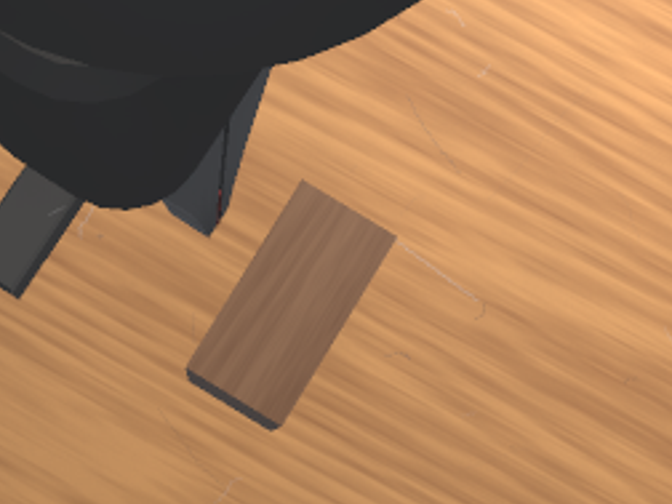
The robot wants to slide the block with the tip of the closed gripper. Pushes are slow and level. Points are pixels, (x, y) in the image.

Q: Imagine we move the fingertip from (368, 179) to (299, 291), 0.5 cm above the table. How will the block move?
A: It slides along with almost no turn.
